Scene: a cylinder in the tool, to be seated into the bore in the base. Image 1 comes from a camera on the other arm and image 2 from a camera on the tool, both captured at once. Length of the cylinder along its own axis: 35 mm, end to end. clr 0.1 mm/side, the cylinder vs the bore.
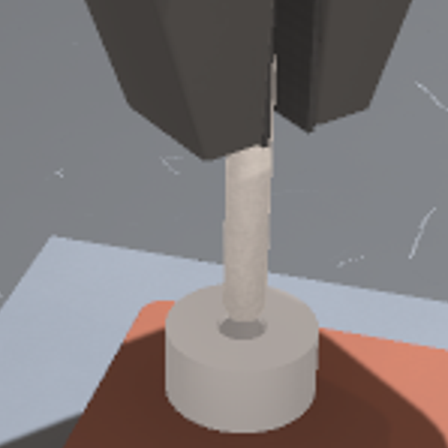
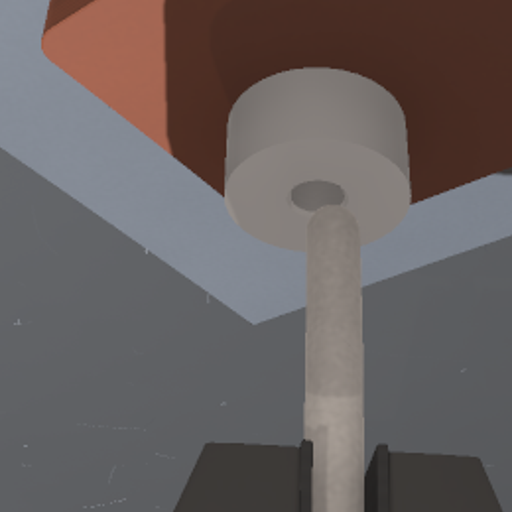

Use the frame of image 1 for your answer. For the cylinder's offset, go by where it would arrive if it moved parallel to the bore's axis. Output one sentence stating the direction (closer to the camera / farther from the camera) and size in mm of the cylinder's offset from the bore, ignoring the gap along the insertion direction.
The cylinder is 2 mm closer to the camera.
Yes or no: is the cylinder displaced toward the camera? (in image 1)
Yes
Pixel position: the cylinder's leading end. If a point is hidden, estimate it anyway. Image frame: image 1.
(243,318)
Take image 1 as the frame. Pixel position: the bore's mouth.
(241,325)
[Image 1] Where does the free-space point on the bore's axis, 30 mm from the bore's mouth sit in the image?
(248,110)
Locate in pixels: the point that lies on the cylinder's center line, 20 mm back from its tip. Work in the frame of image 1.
(248,176)
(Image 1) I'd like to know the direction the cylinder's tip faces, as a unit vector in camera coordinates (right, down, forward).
[0.03, 0.84, 0.55]
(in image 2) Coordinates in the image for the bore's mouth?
(317,199)
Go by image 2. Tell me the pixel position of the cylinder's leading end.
(332,210)
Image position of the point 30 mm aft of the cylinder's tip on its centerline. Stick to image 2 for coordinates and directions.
(333,498)
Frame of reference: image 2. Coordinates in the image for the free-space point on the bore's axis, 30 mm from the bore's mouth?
(316,476)
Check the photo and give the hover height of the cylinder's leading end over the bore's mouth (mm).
3 mm
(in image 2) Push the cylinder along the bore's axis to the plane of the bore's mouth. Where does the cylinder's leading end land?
(332,187)
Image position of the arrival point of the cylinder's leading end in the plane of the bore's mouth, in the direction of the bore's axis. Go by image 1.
(243,337)
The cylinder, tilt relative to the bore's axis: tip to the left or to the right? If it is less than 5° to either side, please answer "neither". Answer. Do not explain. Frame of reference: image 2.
neither
